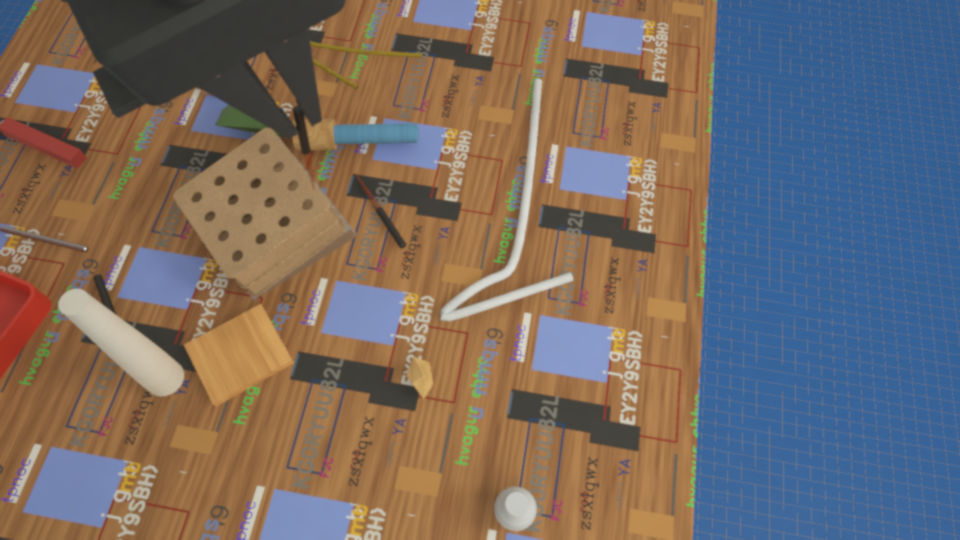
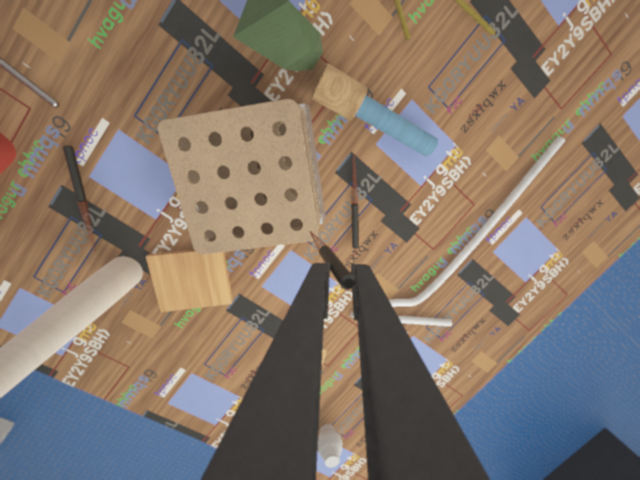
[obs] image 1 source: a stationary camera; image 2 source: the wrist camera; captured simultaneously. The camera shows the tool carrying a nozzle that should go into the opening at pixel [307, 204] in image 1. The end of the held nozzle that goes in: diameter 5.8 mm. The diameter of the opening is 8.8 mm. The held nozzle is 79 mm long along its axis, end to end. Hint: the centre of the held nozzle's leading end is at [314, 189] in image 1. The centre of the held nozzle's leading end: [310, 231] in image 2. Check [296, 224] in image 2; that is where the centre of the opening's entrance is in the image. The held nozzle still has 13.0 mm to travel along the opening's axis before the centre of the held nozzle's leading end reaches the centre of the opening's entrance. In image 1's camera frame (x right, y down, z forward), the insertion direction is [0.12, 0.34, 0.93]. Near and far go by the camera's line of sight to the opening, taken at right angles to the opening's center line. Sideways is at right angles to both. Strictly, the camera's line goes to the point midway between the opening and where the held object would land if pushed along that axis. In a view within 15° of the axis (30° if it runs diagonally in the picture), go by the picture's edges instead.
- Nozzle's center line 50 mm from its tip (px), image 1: [304, 140]
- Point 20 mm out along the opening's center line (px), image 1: [296, 191]
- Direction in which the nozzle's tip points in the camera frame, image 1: [-0.08, 0.51, 0.86]
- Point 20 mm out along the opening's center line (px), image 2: [292, 234]
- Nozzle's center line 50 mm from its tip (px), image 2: [329, 257]
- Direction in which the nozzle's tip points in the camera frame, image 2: [-0.21, -0.26, 0.94]
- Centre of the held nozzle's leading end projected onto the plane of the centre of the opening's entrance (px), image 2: [311, 225]
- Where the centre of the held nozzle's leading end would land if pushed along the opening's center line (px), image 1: [320, 197]
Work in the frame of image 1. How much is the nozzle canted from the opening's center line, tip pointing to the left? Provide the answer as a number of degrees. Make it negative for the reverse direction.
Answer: 15.1
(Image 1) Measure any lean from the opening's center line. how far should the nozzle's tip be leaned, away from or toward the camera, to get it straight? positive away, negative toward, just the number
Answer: +1.6°
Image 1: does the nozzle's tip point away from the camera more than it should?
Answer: no
